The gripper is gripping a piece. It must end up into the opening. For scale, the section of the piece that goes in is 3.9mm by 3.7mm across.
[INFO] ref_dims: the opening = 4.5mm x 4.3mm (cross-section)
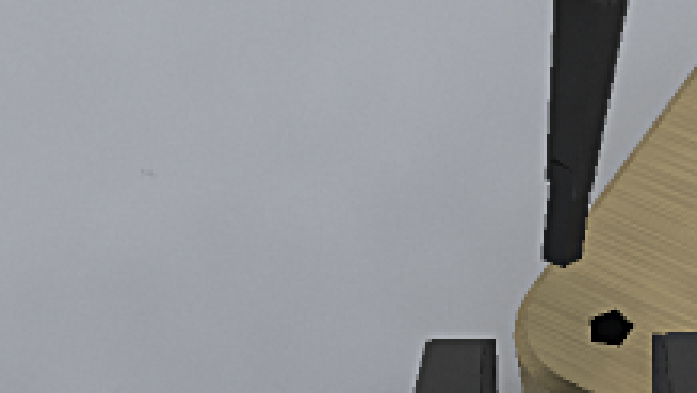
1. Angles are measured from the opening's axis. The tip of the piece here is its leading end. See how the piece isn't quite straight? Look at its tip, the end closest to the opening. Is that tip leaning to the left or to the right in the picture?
Left
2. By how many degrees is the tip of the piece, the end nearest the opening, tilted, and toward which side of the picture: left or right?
11° to the left
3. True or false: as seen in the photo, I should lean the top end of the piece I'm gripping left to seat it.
True
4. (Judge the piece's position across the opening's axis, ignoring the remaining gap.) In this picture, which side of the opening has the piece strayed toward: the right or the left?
It has strayed toward the left.
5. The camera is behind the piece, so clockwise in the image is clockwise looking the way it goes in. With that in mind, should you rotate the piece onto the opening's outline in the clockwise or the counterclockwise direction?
Rotate it in the counterclockwise direction.
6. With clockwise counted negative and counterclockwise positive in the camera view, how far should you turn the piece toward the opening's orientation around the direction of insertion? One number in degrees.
+15°
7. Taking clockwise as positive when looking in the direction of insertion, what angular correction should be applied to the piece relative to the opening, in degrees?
-15°
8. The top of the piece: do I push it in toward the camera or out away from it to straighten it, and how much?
In toward the camera, 13 degrees
